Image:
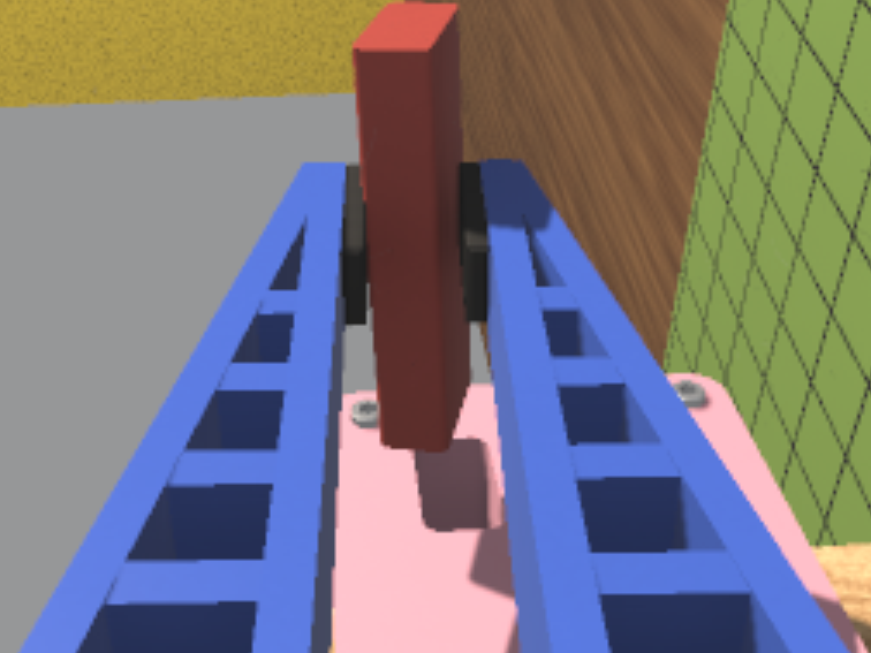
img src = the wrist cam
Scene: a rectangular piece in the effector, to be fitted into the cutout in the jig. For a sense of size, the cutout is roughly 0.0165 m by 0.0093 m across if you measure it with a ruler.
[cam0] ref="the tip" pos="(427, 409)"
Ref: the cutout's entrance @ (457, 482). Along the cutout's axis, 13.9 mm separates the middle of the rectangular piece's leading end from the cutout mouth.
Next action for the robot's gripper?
Swing the rectangular piece's rear end 2° to the right, pivoting on its tip. Roll it 18° anticlockwise, as seen from its rear end. Move the rectangular piece 3.4 mm to the right and 5.0 mm away from the viewer. Then guide it straight in.
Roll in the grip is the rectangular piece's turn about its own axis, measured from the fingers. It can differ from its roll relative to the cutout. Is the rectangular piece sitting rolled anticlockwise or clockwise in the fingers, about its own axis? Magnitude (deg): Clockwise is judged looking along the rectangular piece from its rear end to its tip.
14° clockwise
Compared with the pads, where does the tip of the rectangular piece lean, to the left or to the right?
Right
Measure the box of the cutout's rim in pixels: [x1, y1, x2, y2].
[411, 436, 507, 533]
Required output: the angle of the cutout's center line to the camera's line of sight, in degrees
51
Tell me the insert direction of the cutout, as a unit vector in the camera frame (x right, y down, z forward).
[0.01, 0.91, 0.42]
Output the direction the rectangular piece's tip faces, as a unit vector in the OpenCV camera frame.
[0.05, 0.91, 0.41]
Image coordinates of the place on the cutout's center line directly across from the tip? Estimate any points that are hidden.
(458, 383)
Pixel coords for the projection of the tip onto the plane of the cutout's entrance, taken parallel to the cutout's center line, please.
(427, 511)
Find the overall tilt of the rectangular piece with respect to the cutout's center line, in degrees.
3
